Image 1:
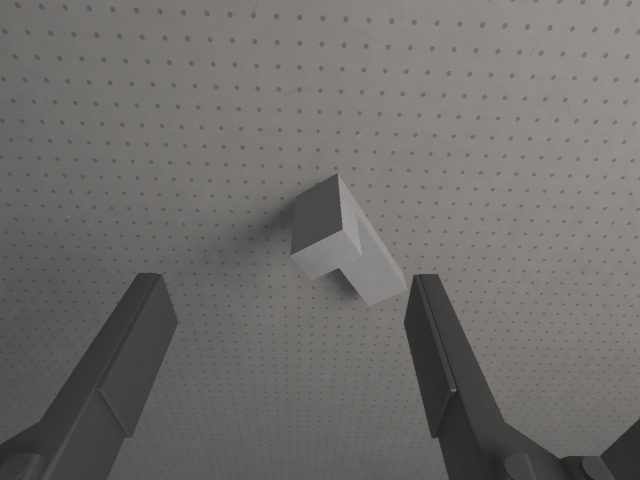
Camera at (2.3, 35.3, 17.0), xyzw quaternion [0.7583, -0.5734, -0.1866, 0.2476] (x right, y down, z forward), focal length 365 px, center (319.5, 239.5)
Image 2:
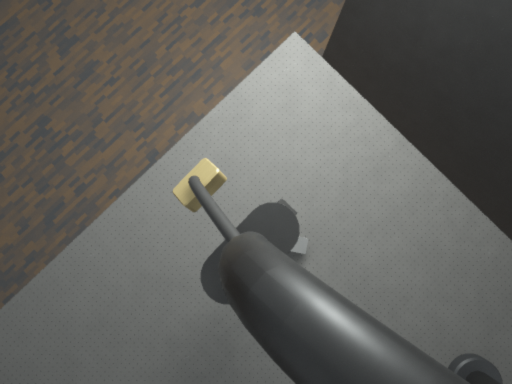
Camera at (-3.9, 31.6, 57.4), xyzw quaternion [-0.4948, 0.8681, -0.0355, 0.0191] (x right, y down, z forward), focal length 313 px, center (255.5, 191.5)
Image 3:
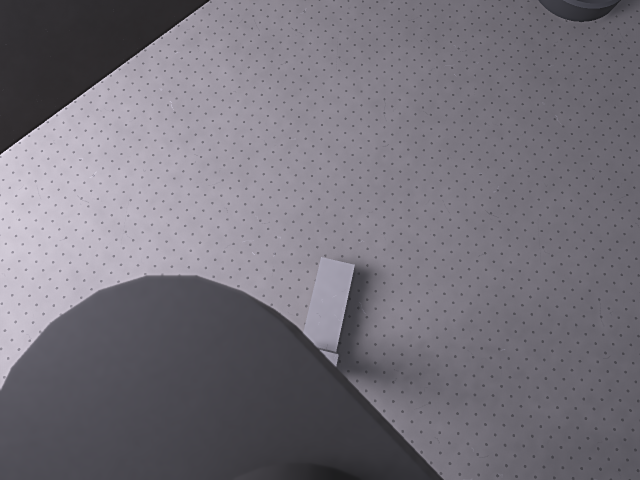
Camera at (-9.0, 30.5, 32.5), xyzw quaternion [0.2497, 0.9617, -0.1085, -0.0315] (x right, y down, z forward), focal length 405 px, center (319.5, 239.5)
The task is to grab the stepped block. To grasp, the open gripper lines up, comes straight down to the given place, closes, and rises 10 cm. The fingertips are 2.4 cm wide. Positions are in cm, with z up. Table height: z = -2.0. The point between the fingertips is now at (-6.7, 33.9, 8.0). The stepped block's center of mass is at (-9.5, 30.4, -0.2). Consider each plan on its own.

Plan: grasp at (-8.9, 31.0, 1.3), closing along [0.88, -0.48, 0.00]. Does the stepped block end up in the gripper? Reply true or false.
true

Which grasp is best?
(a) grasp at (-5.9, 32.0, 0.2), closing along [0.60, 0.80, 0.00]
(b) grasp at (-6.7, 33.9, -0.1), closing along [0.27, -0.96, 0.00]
(a)

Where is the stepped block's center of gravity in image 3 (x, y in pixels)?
(322, 329)

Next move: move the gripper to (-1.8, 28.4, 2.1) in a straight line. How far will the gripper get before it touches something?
All the way
